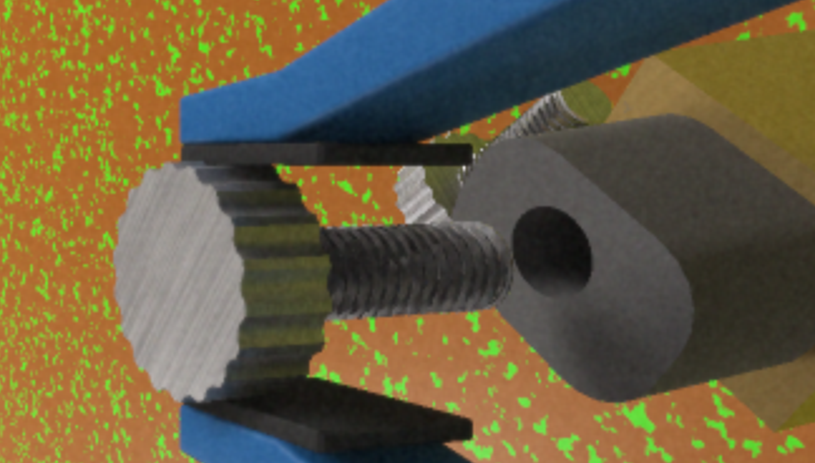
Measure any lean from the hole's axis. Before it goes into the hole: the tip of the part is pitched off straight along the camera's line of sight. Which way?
Away from the lens
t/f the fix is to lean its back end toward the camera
false
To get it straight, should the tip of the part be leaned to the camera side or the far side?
Lean it 2° to the camera side.
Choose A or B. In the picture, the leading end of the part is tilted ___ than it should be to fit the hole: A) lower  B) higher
A
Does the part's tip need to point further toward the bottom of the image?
No
